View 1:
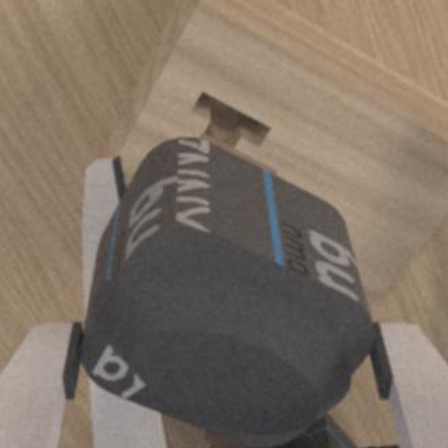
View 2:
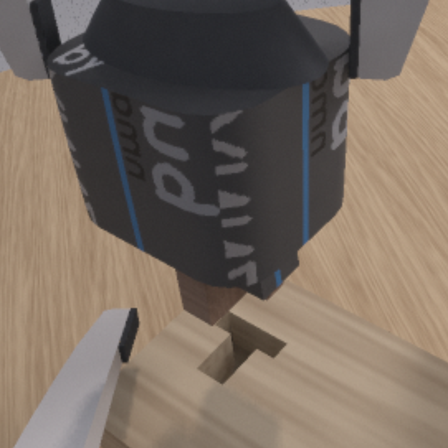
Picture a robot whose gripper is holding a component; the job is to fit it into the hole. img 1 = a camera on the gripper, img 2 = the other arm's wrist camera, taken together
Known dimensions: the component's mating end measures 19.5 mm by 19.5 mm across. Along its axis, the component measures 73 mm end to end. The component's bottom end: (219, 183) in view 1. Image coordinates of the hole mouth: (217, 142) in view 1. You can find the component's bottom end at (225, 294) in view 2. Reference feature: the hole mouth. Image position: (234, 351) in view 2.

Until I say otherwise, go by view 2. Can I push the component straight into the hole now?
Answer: Yes. It's lined up and straight, so guide it straight in.
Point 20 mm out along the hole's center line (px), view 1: (218, 179)
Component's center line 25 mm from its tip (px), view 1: (221, 238)
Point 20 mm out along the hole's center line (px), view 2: (226, 300)
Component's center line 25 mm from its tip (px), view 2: (214, 212)
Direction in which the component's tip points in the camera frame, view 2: [0.01, 0.63, 0.78]
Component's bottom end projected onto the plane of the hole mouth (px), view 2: (234, 351)
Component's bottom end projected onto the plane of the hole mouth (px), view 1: (217, 142)
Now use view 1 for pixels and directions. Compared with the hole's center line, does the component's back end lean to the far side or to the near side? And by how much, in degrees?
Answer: 0 deg
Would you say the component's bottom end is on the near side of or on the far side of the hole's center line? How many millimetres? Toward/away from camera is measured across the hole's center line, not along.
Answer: 0 mm
